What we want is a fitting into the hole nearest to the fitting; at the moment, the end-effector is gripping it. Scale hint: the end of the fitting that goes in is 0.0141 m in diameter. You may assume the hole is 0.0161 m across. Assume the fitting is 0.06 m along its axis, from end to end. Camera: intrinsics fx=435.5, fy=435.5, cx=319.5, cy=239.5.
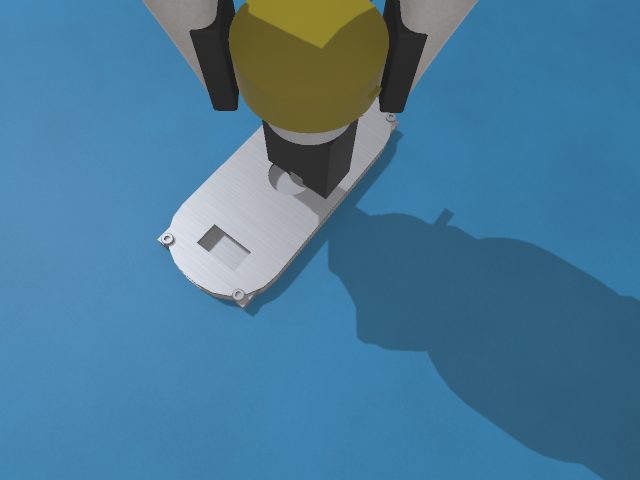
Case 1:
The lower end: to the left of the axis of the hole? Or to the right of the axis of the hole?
right
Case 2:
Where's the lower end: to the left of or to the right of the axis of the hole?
right
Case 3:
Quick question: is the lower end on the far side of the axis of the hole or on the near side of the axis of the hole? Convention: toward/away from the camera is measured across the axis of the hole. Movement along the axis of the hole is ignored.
near side
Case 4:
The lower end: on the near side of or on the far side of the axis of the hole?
near side
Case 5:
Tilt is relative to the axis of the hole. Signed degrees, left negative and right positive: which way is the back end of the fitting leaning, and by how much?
-5°
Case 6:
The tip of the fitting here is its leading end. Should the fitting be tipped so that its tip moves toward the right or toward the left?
Its tip should move toward the left.
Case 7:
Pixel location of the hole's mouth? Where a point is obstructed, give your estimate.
(289, 175)
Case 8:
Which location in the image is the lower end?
(308, 174)
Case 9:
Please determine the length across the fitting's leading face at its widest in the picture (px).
32
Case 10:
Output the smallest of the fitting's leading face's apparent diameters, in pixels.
28
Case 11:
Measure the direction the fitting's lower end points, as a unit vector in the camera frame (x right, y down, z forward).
[-0.03, 0.36, 0.93]
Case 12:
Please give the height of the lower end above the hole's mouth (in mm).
11
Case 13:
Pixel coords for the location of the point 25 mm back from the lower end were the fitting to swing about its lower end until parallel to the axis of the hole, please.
(315, 132)
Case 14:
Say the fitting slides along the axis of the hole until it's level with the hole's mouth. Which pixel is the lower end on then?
(306, 188)
